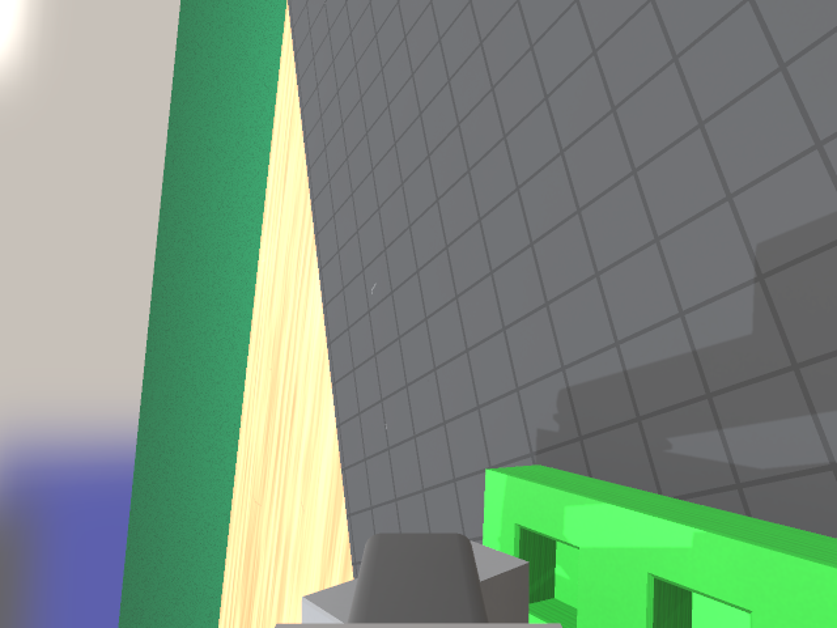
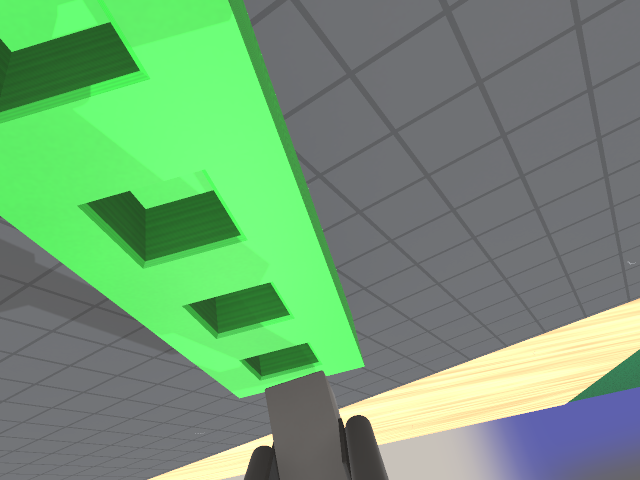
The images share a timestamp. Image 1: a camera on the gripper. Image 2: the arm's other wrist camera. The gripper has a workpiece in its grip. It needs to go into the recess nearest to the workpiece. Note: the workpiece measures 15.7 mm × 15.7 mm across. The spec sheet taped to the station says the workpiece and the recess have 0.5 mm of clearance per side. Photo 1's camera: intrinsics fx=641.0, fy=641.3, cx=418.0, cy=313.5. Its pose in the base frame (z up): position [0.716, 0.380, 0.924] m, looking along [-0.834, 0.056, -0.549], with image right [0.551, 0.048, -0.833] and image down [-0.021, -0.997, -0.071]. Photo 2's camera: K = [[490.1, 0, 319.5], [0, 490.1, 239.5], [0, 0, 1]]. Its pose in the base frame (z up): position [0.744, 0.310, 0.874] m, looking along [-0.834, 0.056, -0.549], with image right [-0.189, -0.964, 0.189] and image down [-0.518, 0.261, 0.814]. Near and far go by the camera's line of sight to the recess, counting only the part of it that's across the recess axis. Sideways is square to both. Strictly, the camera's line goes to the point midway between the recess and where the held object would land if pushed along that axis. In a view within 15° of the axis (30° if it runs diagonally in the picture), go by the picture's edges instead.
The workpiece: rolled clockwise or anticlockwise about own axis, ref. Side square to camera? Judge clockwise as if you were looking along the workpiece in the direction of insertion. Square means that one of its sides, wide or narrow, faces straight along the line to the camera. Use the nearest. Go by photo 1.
clockwise

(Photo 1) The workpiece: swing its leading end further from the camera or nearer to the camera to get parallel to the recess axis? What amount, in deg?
nearer, 5 degrees

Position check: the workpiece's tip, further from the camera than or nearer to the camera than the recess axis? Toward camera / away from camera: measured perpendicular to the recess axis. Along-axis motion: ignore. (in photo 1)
further
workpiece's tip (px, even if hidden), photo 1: (500,588)
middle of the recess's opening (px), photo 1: (543,580)
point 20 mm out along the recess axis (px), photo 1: (465,597)
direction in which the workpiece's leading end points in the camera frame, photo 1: [0.75, 0.00, 0.66]
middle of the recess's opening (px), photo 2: (283,362)
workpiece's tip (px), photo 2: (300,390)
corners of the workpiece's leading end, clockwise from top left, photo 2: (266,387), (321,370), (332,392), (281,409)
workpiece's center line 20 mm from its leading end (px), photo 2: (317,467)
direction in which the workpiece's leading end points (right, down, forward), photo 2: [-0.23, -0.72, 0.66]
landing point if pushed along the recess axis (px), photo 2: (296,366)
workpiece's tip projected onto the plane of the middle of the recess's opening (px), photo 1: (524,583)

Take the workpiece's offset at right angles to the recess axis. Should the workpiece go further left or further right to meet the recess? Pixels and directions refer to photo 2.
left

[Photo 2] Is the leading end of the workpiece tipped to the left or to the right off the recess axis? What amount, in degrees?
left, 3 degrees
